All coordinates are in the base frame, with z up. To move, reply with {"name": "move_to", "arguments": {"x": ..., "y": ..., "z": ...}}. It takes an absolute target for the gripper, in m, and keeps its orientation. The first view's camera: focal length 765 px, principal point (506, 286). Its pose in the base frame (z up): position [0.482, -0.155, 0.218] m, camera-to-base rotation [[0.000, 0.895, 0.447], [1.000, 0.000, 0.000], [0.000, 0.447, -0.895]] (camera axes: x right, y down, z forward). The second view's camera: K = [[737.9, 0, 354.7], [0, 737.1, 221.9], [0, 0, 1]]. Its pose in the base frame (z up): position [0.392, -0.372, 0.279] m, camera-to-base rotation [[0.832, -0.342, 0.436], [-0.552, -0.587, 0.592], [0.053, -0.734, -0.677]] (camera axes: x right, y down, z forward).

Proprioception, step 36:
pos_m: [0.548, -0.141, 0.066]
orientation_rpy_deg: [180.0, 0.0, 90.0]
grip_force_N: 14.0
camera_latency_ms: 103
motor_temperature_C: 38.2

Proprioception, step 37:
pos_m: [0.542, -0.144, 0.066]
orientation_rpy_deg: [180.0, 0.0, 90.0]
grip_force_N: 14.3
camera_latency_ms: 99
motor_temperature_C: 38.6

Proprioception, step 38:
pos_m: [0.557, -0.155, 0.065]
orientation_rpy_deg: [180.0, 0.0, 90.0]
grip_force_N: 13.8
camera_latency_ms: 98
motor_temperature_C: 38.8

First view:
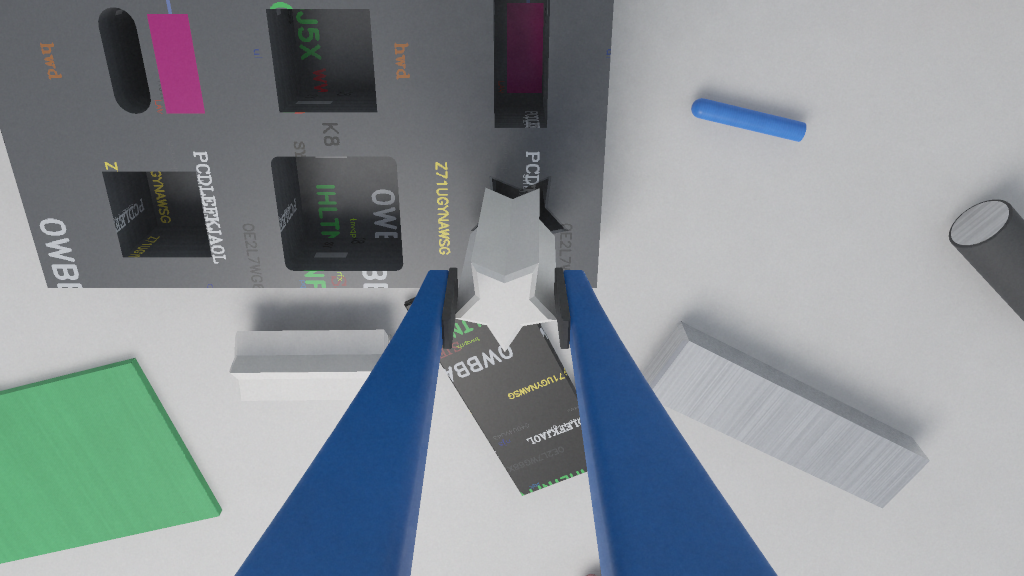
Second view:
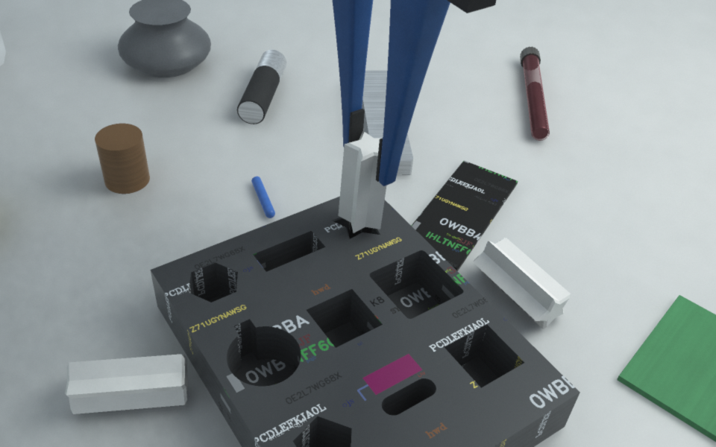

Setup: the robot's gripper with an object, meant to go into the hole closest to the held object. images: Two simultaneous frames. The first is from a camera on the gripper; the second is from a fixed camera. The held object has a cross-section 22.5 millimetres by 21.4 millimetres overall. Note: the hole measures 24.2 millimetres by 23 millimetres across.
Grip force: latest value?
13.8 N
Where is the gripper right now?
[0.557, -0.155, 0.065]
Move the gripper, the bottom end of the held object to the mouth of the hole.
{"name": "move_to", "arguments": {"x": 0.557, "y": -0.153, "z": 0.062}}
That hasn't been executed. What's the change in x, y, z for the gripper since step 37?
[0.015, -0.011, -0.001]
